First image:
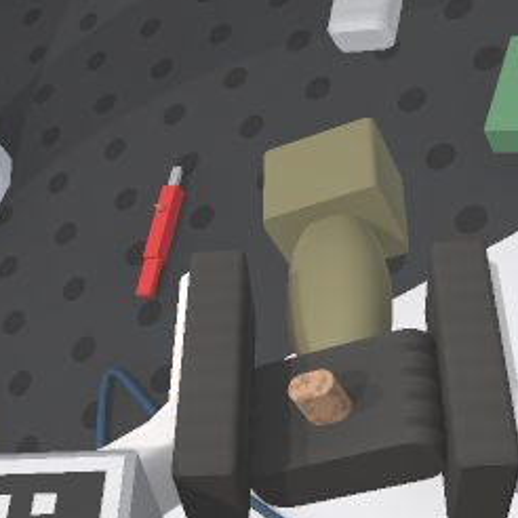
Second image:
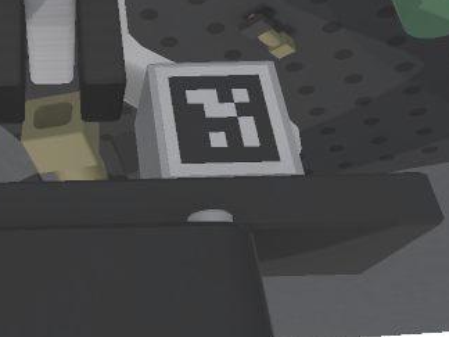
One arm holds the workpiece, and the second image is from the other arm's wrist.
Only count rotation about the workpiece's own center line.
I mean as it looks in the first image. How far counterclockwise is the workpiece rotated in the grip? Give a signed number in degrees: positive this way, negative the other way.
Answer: 20
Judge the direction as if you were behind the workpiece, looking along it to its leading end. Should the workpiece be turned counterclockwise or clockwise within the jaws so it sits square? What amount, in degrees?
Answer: Clockwise, 20 degrees
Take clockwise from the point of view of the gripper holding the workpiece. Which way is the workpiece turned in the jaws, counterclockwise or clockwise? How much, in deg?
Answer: Counterclockwise, 20 degrees
